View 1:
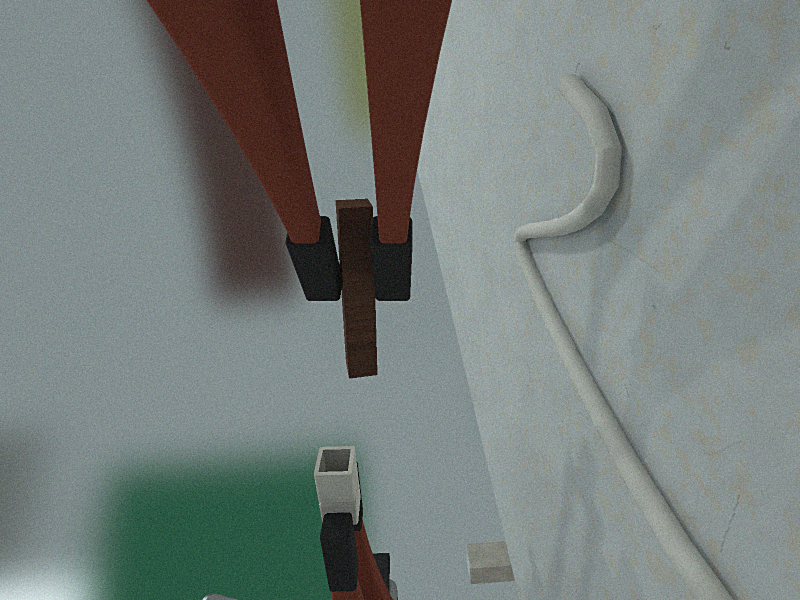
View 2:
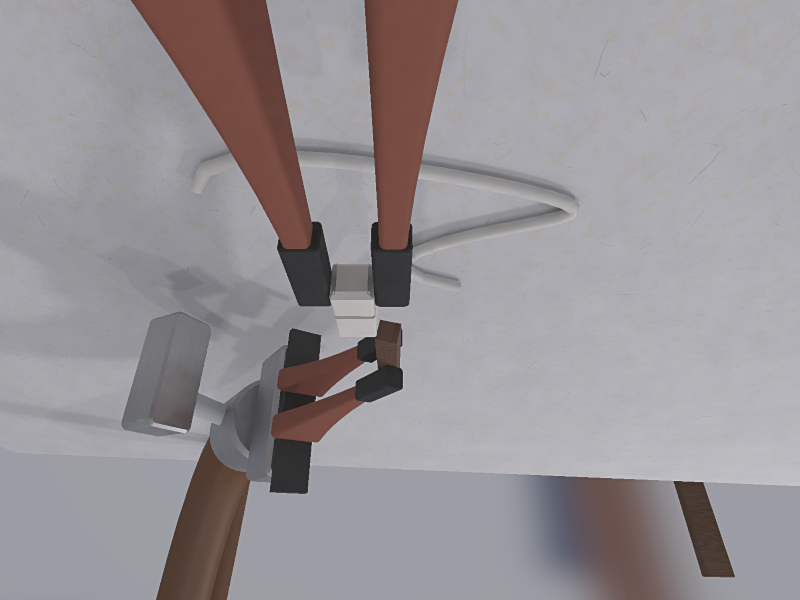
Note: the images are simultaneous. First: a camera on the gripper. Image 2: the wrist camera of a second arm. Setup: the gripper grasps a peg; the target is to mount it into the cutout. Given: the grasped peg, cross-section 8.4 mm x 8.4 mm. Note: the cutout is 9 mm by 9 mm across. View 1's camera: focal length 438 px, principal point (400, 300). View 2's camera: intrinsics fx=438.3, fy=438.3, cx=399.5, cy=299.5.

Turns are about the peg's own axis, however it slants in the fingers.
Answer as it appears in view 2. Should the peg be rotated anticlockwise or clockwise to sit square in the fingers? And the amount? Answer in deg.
12° anticlockwise
